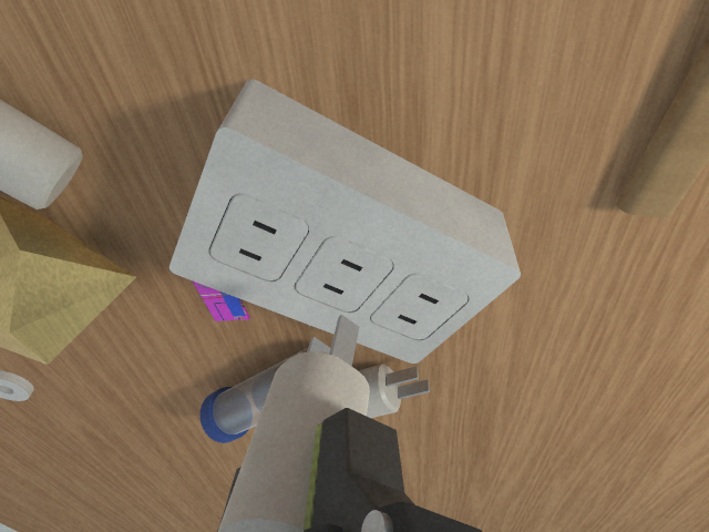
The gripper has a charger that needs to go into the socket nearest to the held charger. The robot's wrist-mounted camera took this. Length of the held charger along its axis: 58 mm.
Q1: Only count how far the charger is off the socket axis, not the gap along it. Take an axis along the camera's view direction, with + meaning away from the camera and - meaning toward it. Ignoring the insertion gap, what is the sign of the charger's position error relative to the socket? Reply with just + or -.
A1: -
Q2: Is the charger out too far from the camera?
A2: No
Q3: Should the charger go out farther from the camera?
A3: Yes
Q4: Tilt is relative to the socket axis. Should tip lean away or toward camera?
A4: toward
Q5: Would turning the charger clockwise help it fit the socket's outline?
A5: No.
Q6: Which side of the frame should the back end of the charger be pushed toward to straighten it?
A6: Right
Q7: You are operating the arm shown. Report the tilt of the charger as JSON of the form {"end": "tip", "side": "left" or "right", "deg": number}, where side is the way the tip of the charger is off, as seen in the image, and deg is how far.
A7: {"end": "tip", "side": "right", "deg": 5}
